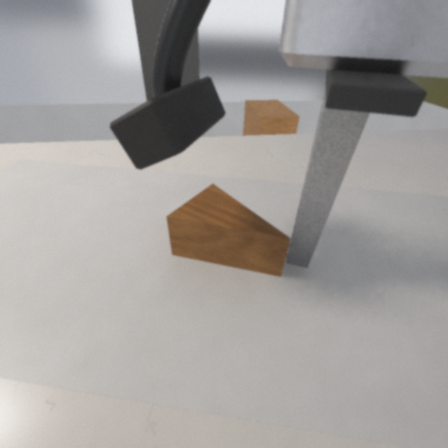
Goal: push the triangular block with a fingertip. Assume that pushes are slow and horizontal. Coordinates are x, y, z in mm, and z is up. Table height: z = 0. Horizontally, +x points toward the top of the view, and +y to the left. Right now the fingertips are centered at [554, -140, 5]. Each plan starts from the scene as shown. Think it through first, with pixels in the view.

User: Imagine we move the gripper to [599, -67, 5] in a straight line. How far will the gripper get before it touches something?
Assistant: Path of the gripper's tip: [296, 261] to [197, 220]
Height above the table: 5 mm to 5 mm
After 13 mm, a finger hits the triangular block at [272, 225].
Answer: About 13 mm

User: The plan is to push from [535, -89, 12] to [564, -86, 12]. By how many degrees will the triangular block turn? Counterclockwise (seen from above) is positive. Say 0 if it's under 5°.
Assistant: Center of mass: [220, 230]
Path: [223, 275] to [220, 243]
The line of the push goes through the center of mass.
That leaves almost no lever to turn it.
Answer: 0

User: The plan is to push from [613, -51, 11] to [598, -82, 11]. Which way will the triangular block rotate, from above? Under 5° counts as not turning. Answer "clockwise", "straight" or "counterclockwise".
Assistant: Center of mass: [220, 230]
Path: [180, 204] to [215, 215]
Looking along the push, its line passes 21 mm left of the center of mass.
Pushing on the left turns it clockwise.
Answer: clockwise

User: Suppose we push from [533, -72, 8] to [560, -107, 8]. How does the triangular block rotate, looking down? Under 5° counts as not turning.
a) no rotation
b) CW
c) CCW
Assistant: Center of mass: [220, 230]
Path: [197, 281] to [249, 251]
Looking along the push, its line passes 22 mm right of the center of mass.
Pushing on the right turns it counterclockwise.
Answer: c

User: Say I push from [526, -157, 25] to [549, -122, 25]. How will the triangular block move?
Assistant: Center of mass: [220, 230]
Path: [344, 275] to [276, 245]
The line of the push goes through the center of mass.
That leaves almost no lever to turn it.
Answer: It slides along with almost no turn.
